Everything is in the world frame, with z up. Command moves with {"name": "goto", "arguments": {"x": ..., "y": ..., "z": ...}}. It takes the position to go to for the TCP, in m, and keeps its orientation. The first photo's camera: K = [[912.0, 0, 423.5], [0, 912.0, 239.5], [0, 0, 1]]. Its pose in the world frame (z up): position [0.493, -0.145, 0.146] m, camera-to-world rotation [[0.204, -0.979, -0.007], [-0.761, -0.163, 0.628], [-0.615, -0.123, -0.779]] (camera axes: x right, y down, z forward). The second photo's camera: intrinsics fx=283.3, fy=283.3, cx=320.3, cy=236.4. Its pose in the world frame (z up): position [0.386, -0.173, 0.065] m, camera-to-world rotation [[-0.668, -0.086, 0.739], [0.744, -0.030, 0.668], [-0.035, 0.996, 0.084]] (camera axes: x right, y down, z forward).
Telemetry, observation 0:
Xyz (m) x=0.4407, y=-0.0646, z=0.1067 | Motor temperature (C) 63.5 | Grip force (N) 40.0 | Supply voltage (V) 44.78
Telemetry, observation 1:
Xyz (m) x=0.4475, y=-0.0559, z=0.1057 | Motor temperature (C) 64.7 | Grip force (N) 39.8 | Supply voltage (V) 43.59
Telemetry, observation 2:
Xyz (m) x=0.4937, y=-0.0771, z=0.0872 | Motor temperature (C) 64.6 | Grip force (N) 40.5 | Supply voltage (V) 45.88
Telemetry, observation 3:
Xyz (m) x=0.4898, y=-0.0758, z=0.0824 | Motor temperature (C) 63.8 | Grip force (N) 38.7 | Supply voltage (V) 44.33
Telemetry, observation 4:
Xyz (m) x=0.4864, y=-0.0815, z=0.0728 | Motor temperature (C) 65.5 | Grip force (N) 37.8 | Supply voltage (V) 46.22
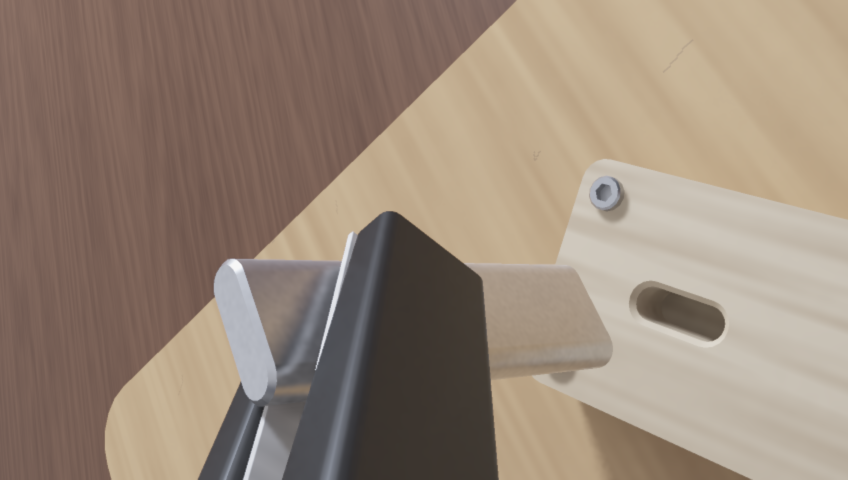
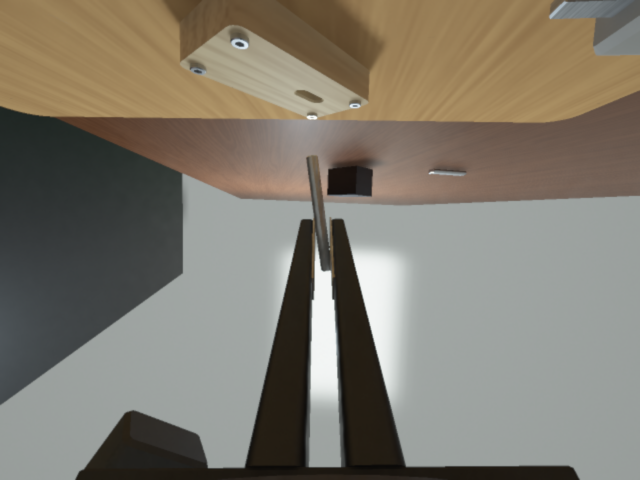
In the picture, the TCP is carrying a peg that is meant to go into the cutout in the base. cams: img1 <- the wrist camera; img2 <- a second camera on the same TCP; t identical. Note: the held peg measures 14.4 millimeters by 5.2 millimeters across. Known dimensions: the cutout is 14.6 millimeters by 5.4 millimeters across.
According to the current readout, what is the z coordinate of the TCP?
0.0728 m

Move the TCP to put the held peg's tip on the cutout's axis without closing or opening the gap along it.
{"name": "goto", "arguments": {"x": 0.4886, "y": -0.0825, "z": 0.0728}}

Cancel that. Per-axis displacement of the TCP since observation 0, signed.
x=0.0457, y=-0.0169, z=-0.0339

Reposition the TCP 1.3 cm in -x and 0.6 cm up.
{"name": "goto", "arguments": {"x": 0.4734, "y": -0.0815, "z": 0.0788}}
